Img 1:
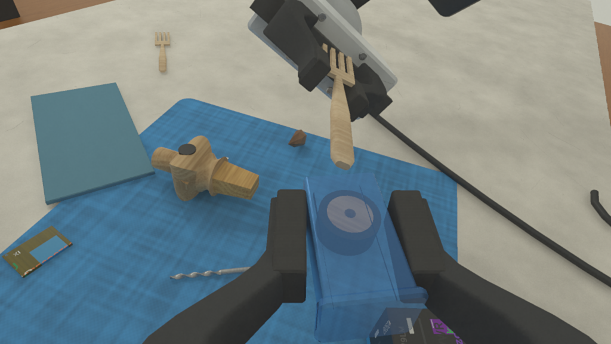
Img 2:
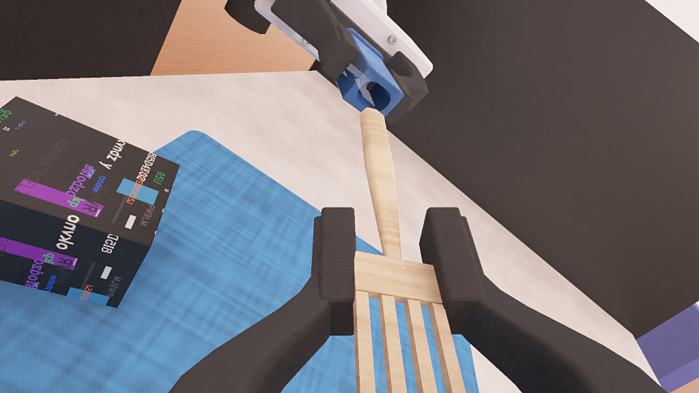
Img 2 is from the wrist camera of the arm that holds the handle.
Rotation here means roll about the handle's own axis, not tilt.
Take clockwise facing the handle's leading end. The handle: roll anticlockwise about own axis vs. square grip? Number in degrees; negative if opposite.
15

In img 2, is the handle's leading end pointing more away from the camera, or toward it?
Away

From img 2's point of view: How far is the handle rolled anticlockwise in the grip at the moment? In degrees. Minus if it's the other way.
-15
